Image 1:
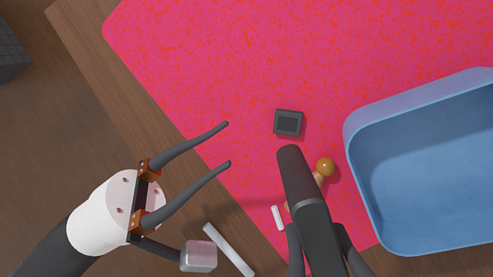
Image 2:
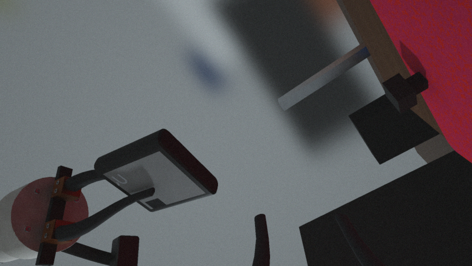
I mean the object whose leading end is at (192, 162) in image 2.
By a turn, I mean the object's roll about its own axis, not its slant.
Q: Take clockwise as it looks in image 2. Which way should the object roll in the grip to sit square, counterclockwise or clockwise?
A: Counterclockwise
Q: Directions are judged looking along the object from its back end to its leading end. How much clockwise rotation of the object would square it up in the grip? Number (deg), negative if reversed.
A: 19
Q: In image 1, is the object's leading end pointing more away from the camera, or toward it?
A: Away
